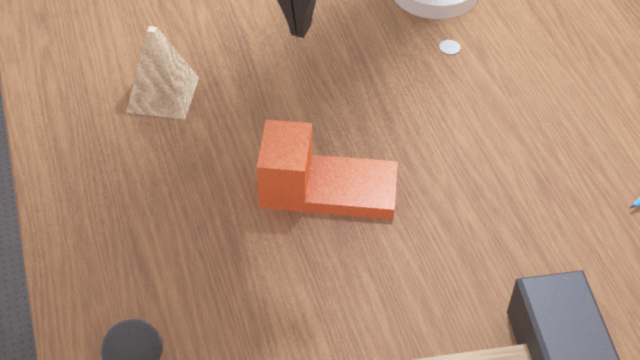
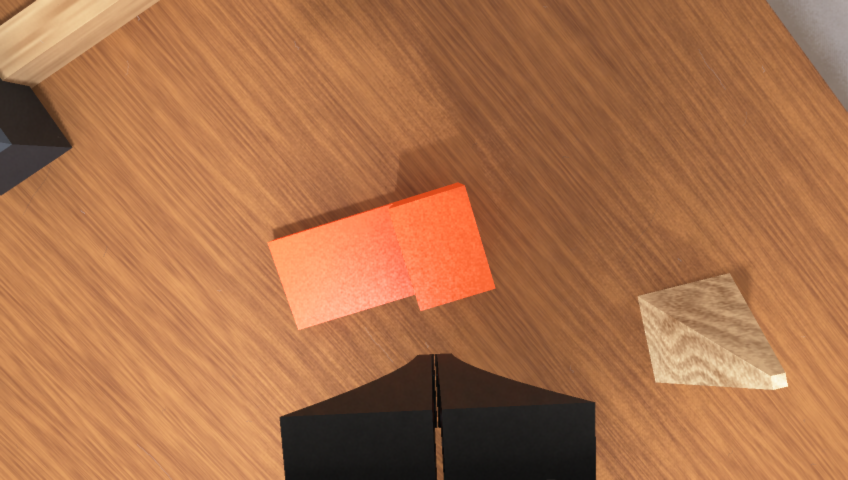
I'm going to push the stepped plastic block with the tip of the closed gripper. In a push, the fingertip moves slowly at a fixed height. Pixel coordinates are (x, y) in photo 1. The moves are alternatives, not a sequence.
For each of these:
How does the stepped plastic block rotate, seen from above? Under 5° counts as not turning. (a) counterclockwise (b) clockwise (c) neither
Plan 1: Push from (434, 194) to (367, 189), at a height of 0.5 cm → c
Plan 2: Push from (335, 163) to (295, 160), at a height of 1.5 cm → a
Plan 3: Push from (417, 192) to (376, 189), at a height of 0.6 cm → c
